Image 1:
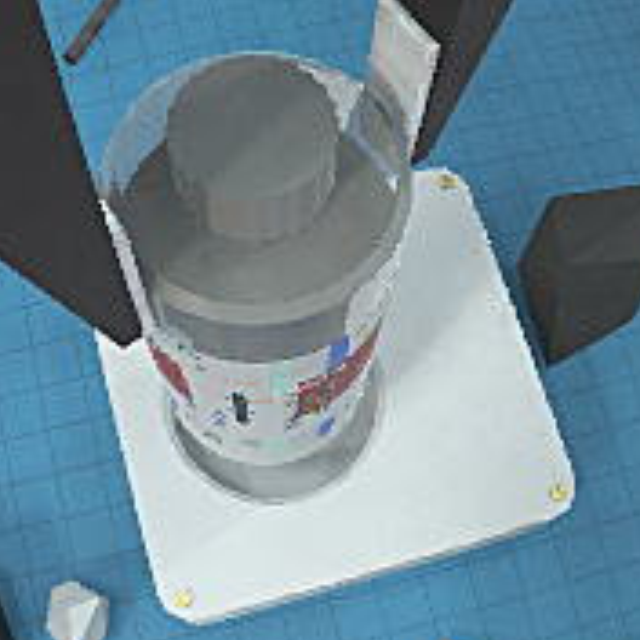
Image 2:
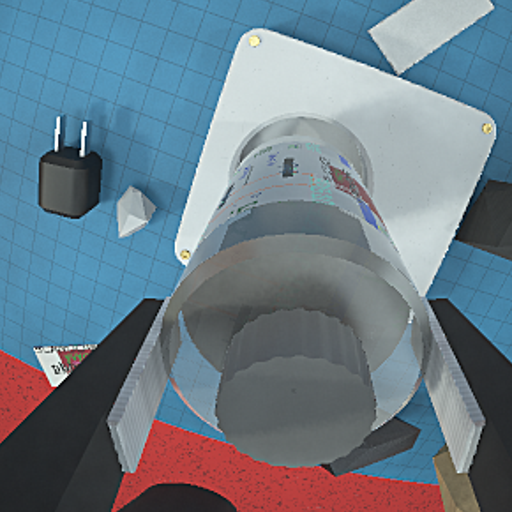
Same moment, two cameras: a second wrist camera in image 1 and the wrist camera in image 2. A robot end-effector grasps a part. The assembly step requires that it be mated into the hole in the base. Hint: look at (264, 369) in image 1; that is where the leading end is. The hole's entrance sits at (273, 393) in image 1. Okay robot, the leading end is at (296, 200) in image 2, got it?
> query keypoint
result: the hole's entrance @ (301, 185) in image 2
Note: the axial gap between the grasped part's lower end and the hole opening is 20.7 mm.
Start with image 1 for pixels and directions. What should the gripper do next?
It's lined up and straight, so guide it straight in.
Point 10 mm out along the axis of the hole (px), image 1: (273, 381)
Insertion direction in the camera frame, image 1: [0.01, 0.27, 0.96]
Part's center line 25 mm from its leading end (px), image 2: (296, 226)
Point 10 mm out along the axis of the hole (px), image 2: (301, 192)
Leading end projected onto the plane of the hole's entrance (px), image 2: (296, 184)
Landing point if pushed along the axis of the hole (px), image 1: (266, 396)
